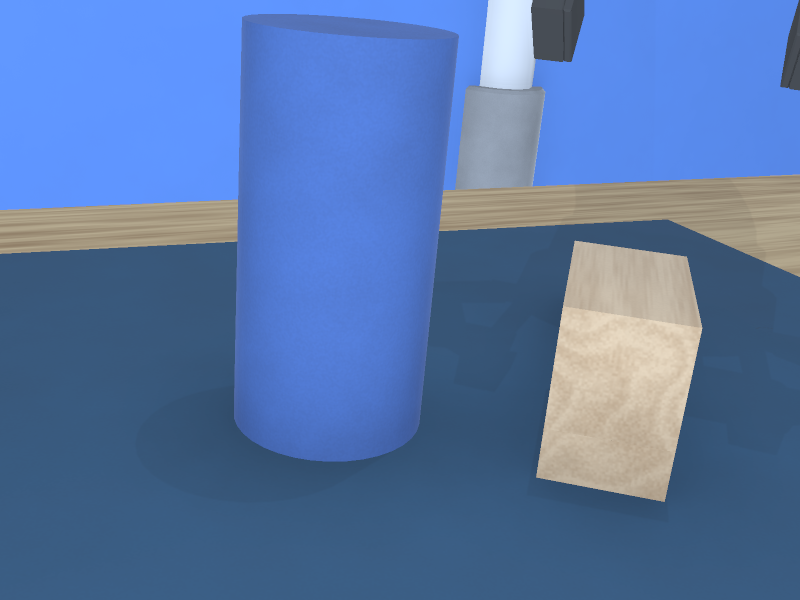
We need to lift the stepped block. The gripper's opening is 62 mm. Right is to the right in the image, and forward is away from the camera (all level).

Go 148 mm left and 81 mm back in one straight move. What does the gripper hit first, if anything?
The cylinder
